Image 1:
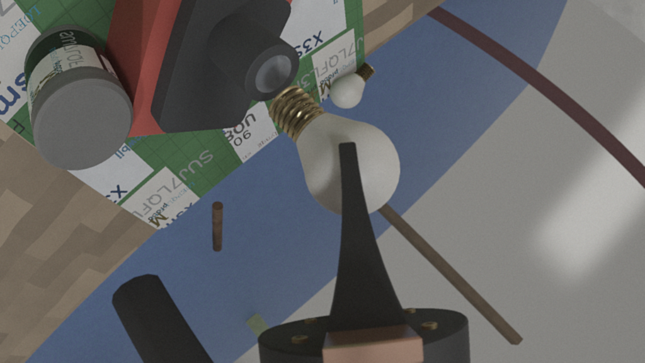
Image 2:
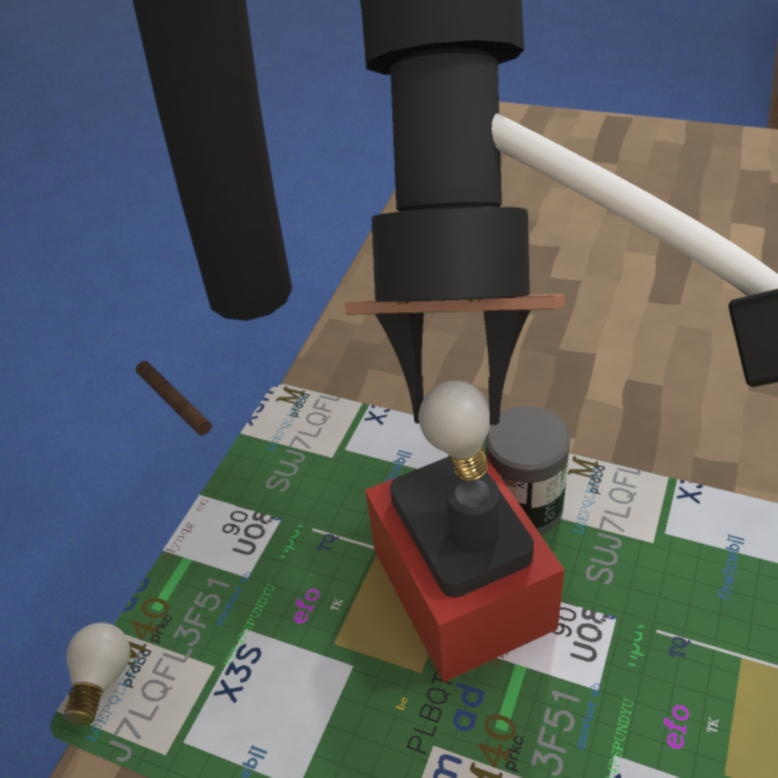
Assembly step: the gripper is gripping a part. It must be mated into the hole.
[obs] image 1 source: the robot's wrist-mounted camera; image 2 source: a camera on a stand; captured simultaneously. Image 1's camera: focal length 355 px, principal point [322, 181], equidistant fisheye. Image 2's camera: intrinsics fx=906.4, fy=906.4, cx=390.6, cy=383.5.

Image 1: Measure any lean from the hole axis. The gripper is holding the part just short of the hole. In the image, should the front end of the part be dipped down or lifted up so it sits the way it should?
down
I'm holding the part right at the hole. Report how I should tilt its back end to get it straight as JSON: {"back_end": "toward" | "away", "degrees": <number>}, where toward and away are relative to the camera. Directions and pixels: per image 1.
{"back_end": "toward", "degrees": 11}
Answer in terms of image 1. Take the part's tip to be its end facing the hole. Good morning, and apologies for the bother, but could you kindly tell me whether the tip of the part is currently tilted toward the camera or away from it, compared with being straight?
Toward
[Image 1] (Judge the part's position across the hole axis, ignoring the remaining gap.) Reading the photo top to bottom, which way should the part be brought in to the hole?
Toward the top
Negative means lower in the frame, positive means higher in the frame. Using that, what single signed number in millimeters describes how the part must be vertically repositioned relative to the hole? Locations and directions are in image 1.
+5.2 mm
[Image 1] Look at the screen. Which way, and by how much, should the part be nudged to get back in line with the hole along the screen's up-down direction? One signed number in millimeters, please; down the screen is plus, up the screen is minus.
-5.2 mm
